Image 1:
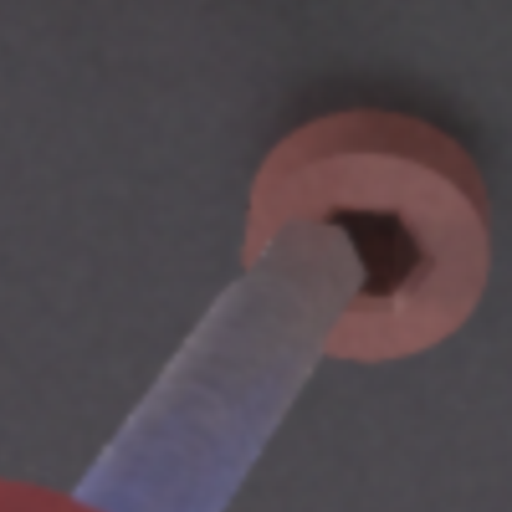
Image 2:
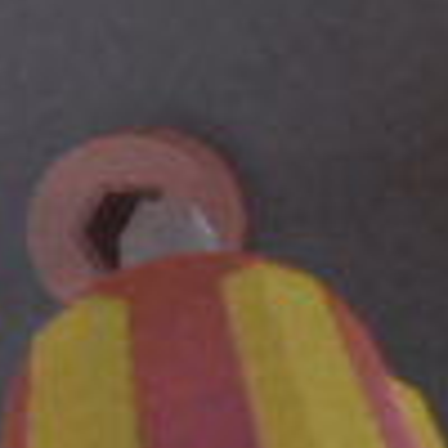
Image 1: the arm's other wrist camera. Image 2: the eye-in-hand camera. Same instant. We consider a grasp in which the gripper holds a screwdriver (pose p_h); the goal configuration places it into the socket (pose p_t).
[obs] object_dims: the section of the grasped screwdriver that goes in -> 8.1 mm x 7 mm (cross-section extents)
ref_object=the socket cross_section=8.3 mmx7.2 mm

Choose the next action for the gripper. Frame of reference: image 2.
Tilt the screwdriver's rear end 14.9° left and 4.6° up in the image, pivoting on its tip. Shift the screwdriver 3.6 mm left. Then slide it straight in.
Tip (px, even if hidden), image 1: x=314, y=262
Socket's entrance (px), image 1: x=365, y=260
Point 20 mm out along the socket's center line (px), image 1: x=353, y=427
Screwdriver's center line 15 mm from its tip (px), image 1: x=246, y=362
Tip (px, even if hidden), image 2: x=167, y=237
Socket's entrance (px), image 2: x=128, y=233
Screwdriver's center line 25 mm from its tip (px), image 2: x=181, y=319
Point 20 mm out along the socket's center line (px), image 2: x=65, y=279
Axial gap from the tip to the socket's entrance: 1.0 mm
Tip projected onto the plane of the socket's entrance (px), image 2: x=170, y=234
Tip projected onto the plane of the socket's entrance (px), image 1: x=315, y=254
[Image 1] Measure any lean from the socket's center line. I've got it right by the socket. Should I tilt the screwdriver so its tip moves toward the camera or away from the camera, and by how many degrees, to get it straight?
Tip toward the camera, 4.4°
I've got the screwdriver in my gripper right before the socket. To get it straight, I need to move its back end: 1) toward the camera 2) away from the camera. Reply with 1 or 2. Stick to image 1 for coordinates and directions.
2
